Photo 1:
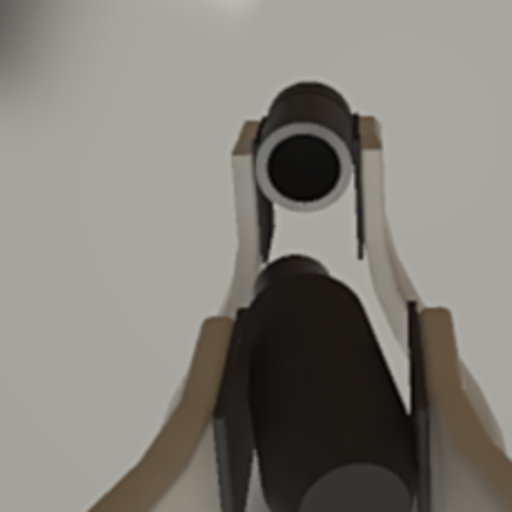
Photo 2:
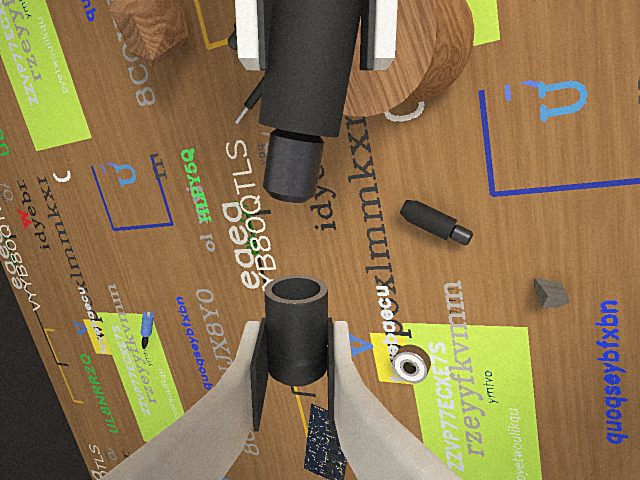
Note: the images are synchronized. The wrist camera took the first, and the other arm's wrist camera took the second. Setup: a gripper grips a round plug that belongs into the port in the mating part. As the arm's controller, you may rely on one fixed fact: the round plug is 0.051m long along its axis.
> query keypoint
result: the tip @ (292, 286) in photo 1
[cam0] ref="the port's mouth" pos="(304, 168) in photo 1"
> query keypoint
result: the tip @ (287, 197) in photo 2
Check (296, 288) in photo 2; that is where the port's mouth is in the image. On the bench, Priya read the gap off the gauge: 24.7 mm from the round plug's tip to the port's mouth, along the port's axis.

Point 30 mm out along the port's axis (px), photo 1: (293, 253)
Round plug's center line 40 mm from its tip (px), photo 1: (336, 446)
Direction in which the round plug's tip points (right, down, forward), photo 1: [-0.21, -0.27, 0.94]
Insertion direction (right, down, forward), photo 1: [-0.04, -0.34, 0.94]
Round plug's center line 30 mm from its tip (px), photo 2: (312, 43)
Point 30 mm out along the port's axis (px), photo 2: (293, 164)
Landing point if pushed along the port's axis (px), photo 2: (290, 303)
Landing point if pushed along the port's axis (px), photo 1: (301, 213)

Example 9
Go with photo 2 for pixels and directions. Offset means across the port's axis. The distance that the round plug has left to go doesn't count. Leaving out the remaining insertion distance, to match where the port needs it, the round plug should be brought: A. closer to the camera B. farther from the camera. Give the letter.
B

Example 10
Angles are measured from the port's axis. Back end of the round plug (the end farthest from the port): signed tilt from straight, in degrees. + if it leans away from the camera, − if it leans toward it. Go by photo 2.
2.8°

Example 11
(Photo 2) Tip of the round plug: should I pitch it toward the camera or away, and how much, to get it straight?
Away, 2.8°

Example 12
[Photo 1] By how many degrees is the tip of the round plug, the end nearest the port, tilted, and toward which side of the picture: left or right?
9.2° to the left
